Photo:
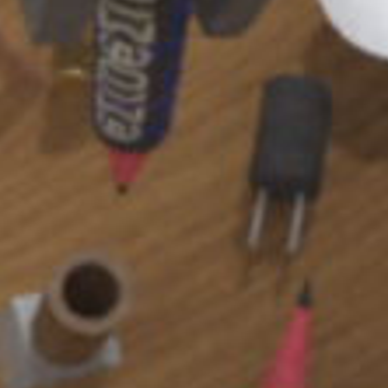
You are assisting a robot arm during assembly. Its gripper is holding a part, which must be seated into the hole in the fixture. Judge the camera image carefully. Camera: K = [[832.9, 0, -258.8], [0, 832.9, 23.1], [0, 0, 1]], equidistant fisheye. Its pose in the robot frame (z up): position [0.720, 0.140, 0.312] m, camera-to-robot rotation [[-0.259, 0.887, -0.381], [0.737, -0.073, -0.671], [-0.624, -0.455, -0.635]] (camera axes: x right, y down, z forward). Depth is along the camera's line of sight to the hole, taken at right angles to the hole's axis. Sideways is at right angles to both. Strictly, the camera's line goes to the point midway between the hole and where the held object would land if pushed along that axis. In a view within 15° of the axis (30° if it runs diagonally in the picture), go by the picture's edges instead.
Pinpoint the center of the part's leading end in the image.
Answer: [121, 191]
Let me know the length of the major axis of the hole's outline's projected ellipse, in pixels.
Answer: 60 px
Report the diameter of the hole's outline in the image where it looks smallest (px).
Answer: 57 px
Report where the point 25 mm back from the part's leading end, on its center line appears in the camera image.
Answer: [128, 144]
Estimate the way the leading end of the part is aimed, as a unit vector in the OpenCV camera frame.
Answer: [0.33, 0.58, 0.74]
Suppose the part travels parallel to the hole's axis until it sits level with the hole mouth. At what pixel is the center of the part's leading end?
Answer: [85, 265]
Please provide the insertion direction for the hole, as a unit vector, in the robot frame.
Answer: [0.21, -0.44, -0.87]
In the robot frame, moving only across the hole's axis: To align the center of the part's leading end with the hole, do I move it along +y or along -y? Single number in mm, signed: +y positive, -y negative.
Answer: 3.2
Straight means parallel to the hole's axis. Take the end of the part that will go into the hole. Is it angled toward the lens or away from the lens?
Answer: Away from the lens
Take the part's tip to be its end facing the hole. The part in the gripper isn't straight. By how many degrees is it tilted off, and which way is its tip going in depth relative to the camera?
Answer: 6°, tip away from the camera
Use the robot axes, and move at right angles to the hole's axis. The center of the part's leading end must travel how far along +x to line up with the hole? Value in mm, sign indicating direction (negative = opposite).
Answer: 7.5
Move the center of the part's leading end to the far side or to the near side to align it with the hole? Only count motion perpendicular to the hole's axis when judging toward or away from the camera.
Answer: near side
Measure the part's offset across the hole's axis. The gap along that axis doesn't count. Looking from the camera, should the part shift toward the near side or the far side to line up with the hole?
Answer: Near side
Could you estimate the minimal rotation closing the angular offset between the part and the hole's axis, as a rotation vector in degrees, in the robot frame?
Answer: [-9, -4, 0]
